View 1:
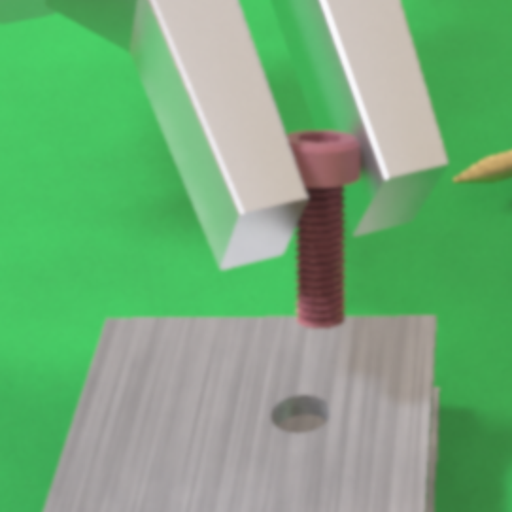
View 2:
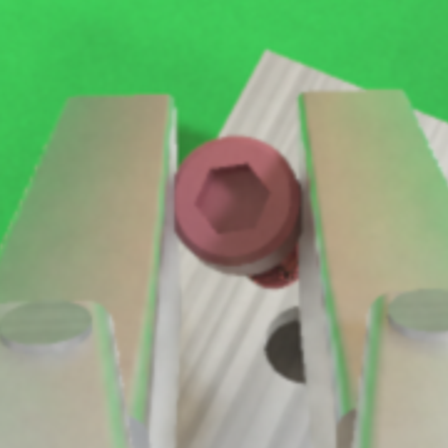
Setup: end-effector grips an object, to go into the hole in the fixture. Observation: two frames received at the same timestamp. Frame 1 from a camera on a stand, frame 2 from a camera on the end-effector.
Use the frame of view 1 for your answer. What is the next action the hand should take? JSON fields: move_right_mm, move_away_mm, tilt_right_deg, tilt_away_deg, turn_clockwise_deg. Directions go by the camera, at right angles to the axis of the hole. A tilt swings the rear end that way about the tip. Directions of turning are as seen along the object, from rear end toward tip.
{"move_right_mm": -3.6, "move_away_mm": 1.0, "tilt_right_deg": -5, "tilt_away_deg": -17, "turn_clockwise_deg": 0}
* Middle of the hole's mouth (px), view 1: (300, 413)
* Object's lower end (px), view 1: (320, 321)
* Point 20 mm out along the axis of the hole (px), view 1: (285, 282)
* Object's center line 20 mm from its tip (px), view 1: (319, 156)
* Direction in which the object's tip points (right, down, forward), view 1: [-0.03, 0.93, 0.38]
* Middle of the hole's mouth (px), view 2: (305, 344)
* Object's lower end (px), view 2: (274, 255)
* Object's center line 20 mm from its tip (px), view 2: (237, 204)
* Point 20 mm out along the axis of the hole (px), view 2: (317, 249)
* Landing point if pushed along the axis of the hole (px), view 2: (269, 323)
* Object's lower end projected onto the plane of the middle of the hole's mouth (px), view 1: (330, 415)
